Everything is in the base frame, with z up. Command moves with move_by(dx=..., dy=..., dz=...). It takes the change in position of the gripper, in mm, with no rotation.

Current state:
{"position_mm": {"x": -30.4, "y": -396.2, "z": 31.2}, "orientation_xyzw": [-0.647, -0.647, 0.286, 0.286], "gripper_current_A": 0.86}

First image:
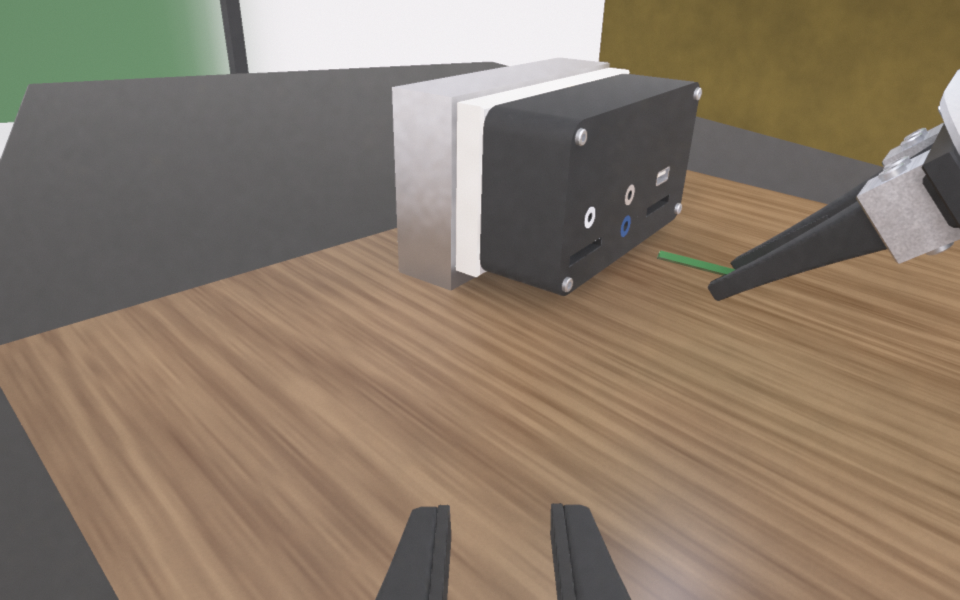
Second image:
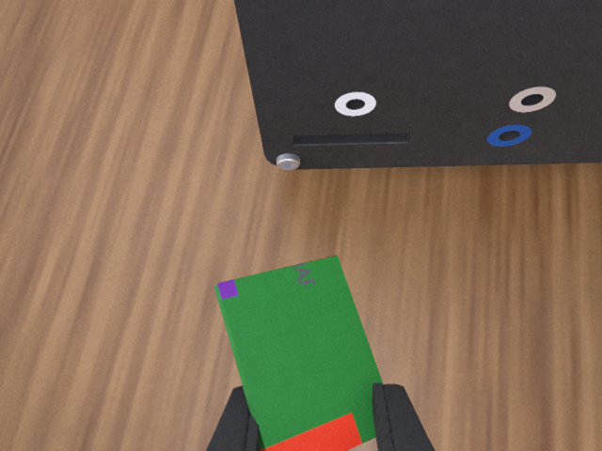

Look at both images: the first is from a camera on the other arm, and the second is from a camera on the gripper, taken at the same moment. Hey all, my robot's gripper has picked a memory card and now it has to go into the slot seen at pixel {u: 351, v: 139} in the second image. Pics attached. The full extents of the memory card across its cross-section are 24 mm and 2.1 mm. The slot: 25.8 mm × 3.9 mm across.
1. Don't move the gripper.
move_by(dx=0.0, dy=0.0, dz=0.0)
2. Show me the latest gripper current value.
0.86 A
